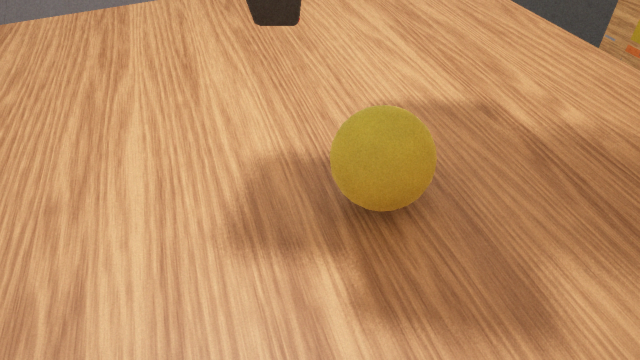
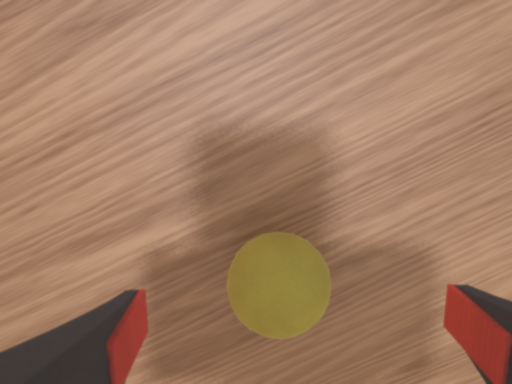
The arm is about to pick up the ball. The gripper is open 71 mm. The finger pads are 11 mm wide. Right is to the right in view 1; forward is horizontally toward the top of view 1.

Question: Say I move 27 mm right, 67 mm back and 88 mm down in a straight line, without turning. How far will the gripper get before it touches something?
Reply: About 70 mm
